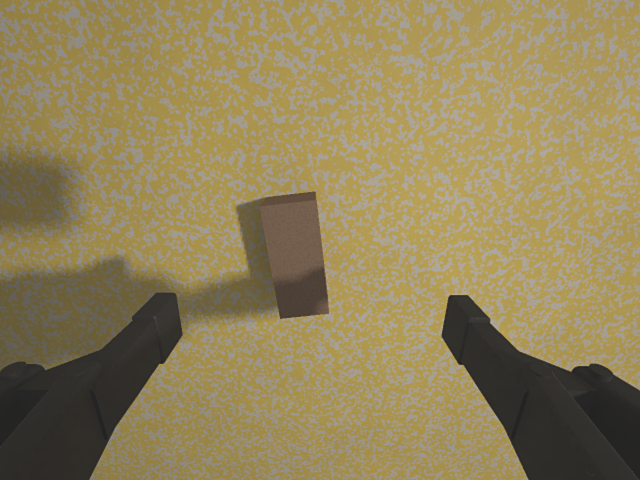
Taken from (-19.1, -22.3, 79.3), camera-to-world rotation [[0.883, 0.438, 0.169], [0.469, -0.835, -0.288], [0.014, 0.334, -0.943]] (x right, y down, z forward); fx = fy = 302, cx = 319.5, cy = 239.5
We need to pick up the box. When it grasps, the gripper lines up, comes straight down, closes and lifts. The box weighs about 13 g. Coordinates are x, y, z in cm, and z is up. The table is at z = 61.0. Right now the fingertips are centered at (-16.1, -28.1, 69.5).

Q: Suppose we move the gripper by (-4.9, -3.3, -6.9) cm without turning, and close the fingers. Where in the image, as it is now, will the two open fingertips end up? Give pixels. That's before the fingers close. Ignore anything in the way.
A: (130, 258) and (299, 259)

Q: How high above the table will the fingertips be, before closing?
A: 1.6 cm

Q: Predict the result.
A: A finger hits the box on the way in.

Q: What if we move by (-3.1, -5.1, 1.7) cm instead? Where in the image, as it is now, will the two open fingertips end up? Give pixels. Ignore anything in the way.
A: (26, 417) and (309, 417)
